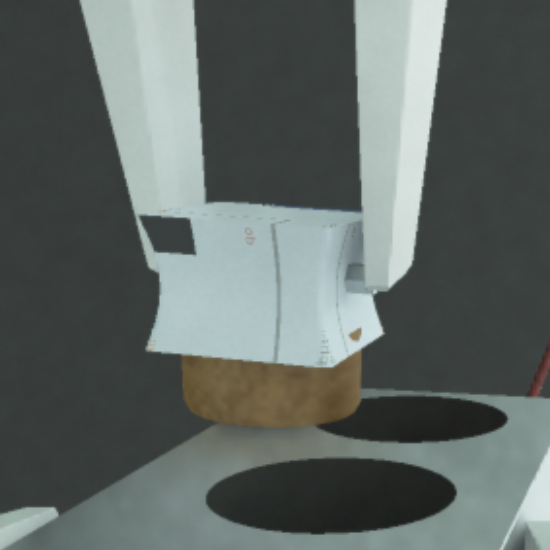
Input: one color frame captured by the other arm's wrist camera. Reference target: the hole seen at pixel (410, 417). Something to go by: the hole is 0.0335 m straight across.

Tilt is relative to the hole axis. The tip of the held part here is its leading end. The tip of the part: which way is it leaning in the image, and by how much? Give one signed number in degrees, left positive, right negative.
2°
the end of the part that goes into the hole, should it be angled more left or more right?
right
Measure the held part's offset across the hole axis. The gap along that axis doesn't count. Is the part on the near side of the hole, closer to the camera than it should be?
No
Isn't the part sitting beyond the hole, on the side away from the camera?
Yes
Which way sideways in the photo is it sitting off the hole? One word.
left
